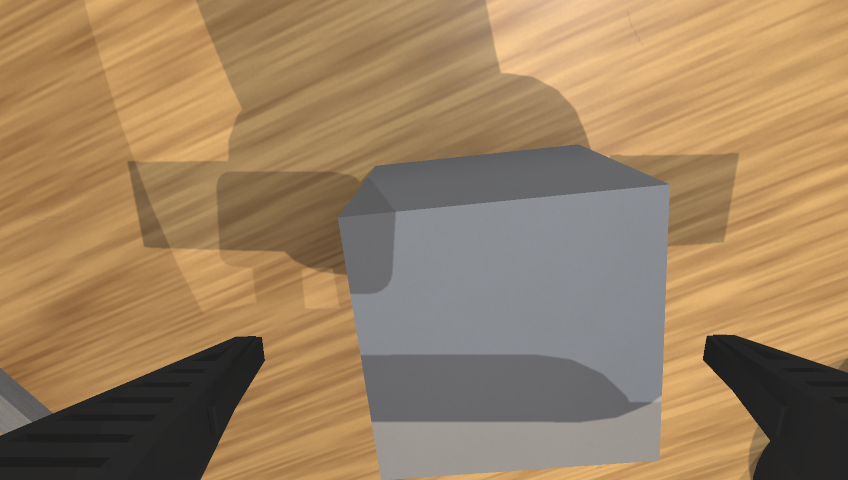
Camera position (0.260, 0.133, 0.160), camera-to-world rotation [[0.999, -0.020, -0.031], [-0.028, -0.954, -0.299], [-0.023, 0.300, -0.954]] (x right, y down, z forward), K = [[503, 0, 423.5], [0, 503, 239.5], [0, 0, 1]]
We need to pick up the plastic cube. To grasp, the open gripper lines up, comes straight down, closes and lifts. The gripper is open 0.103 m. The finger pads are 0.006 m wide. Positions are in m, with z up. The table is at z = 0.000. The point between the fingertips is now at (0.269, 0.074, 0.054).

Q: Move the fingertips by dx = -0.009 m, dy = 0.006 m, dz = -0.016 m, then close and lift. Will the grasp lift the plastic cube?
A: Yes.

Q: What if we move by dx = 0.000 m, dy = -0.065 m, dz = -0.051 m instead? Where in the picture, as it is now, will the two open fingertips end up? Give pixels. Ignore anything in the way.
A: (330, 432) and (608, 433)

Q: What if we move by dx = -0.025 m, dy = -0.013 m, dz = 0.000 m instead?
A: (169, 398) and (589, 398)
